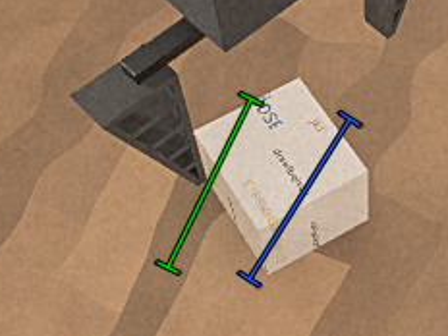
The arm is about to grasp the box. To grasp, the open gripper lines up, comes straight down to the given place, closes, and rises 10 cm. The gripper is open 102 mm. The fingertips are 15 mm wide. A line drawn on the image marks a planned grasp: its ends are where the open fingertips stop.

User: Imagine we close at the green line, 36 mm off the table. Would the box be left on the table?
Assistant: Yes.
